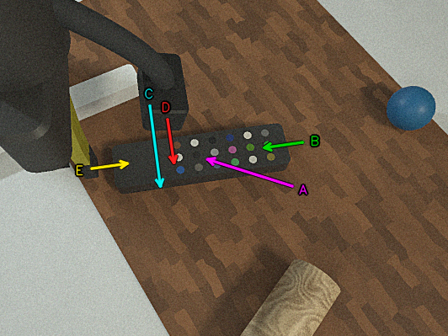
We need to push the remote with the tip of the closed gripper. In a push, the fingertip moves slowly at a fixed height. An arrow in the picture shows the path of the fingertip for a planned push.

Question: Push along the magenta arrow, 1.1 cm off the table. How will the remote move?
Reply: It slides, and turns counterclockwise by about 15° (seen from above).
